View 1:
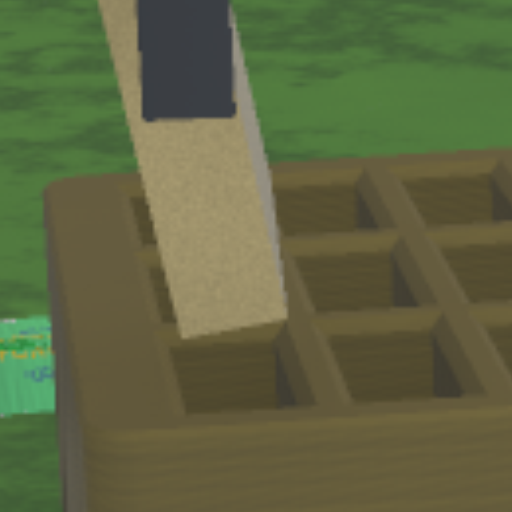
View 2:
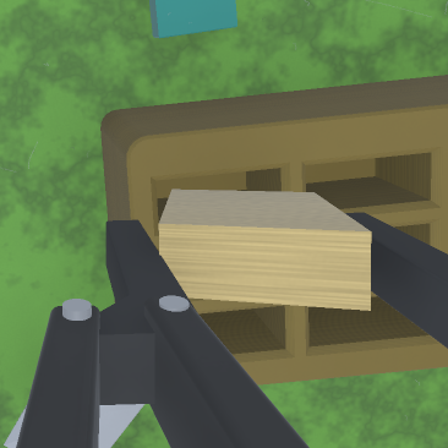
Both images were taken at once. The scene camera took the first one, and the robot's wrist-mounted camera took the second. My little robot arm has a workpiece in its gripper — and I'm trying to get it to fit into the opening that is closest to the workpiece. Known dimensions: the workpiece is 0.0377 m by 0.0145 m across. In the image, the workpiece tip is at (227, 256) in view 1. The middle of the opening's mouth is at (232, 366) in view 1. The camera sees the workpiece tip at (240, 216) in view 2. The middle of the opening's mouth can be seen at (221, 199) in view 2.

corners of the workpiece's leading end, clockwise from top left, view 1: (170, 197), (270, 178), (287, 318), (181, 339)
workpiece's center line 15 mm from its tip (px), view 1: (205, 164)
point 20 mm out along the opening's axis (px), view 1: (224, 227)
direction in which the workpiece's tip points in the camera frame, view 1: [0.24, 0.86, 0.45]
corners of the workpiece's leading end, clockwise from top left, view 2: (171, 189), (314, 192), (314, 245), (172, 238)
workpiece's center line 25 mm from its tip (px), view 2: (247, 232)
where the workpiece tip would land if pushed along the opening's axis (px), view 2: (222, 200)
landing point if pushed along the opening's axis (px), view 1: (233, 366)

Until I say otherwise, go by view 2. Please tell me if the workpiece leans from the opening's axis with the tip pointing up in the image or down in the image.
down

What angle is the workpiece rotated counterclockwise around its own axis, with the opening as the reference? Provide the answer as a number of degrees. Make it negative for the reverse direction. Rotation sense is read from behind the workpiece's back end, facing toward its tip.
-4

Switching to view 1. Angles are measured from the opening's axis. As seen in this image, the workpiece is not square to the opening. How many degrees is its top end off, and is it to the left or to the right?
9 degrees, to the left
